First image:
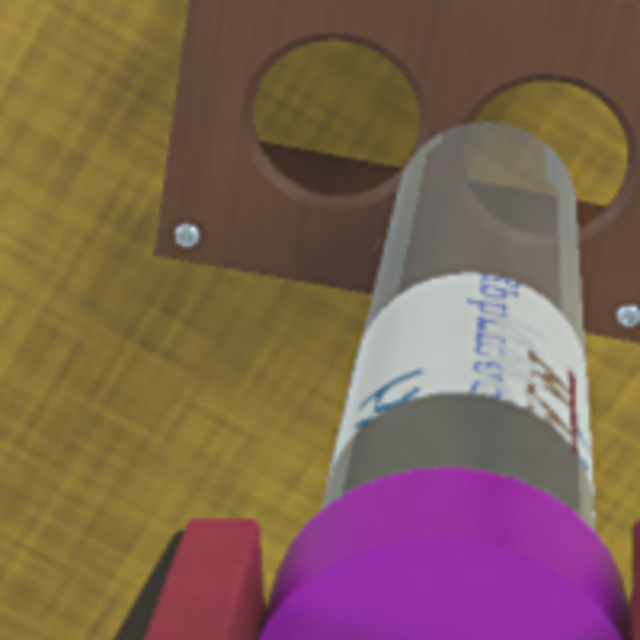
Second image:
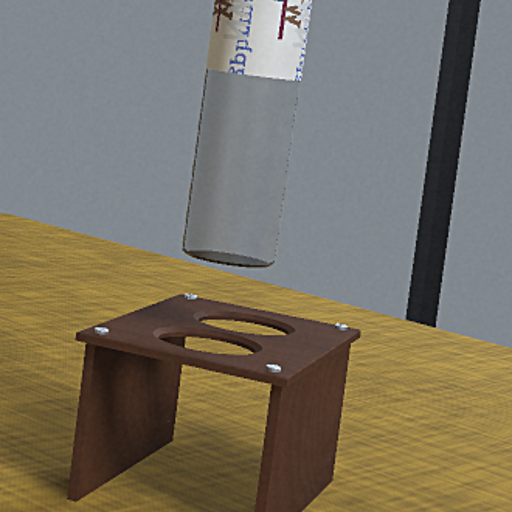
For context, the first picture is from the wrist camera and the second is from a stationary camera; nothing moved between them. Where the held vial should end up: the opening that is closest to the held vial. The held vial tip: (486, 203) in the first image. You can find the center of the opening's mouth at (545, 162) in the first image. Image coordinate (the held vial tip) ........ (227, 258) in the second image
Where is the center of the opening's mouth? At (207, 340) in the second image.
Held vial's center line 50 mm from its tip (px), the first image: (473, 355)
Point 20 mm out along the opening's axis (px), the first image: (546, 207)
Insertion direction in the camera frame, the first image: [0.00, -0.30, 0.95]
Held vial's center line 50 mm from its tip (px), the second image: (250, 94)
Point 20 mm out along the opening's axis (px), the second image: (215, 273)
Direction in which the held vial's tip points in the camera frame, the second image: [-0.12, 0.99, 0.06]
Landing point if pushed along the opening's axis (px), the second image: (218, 335)
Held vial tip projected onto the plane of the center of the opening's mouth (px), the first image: (490, 150)

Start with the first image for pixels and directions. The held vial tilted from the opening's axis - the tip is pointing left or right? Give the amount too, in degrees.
0°

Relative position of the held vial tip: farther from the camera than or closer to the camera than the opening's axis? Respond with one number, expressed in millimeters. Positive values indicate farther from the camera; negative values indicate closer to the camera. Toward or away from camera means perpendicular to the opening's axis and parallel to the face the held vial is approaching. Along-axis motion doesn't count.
-1.9

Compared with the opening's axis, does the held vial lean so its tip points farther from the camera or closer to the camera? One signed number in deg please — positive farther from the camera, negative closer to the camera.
0

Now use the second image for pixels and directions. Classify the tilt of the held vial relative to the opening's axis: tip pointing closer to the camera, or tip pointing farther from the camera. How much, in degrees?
0°

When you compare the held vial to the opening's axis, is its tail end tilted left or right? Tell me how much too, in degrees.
0°
